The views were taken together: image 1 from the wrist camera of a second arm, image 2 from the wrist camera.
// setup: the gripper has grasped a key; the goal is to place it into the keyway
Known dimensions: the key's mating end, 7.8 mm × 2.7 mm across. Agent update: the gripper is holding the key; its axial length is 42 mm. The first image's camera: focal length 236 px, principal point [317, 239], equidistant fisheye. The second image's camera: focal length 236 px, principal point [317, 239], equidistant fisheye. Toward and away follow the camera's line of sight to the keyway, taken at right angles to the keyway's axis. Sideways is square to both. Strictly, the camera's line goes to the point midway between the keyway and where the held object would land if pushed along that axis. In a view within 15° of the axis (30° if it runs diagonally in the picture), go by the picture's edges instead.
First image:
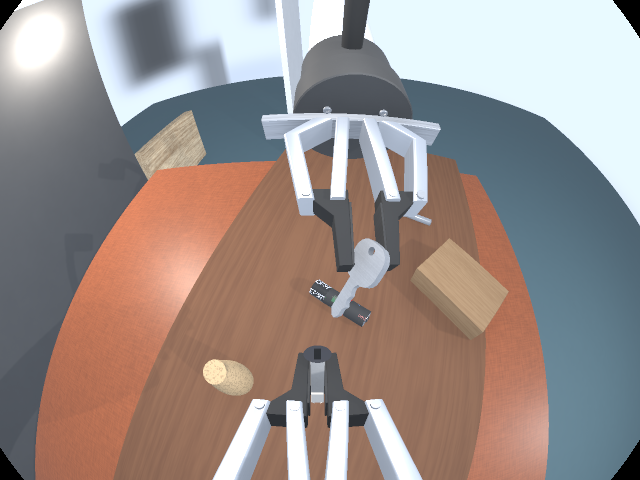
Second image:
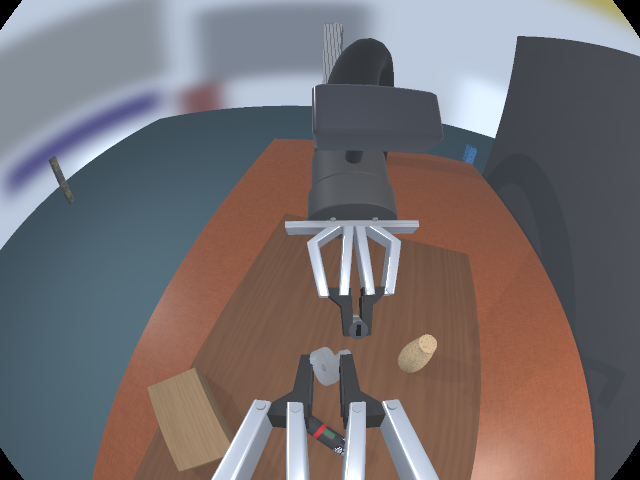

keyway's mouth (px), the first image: [317, 353]
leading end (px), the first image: [334, 315]
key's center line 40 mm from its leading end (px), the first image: [375, 248]
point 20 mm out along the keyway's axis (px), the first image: [317, 320]
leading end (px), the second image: [348, 352]
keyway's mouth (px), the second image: [358, 330]
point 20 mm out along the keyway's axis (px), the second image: [362, 337]
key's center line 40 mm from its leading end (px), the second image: [319, 369]
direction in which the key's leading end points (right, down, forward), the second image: [0.48, 0.20, 0.85]
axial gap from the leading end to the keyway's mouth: 15.5 mm
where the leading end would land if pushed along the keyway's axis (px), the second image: [346, 345]
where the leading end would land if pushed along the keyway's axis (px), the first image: [333, 340]
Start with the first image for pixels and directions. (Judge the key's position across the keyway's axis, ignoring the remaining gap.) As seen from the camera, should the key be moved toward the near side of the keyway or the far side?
near
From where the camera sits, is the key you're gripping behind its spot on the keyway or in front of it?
Behind
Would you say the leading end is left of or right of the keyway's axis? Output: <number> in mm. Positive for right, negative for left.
+8.0
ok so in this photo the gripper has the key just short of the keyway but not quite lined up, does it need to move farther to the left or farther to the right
farther to the left
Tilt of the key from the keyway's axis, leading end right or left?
left
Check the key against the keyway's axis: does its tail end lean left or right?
right
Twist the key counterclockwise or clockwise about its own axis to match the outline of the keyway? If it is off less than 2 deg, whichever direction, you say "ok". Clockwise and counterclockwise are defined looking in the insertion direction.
clockwise
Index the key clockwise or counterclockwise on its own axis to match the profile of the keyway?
clockwise
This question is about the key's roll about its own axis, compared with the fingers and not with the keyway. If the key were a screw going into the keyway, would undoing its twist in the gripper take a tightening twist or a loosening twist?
It would take a tightening twist of 28 degrees.
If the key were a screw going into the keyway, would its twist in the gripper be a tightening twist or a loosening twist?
It would be a loosening twist of 28 degrees.
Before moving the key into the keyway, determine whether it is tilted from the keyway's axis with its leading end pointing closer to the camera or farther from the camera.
farther
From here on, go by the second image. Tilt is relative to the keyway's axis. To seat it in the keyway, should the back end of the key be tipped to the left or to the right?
right
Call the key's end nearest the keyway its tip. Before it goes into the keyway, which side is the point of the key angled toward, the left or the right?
It's angled toward the right.
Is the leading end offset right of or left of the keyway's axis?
left
